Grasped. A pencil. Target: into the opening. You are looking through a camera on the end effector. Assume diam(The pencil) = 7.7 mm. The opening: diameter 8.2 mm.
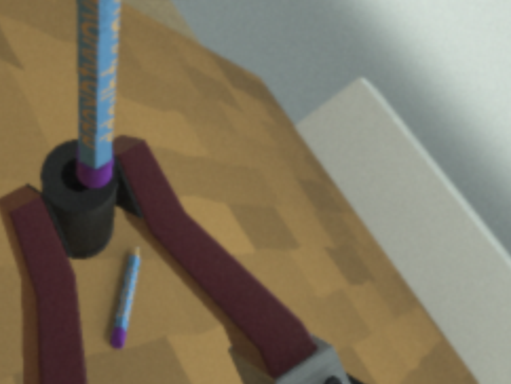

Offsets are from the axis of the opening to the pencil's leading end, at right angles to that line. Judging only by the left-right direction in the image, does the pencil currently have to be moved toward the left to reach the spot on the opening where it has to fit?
Yes
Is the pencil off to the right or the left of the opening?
It's off to the right.
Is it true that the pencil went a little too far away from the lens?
No
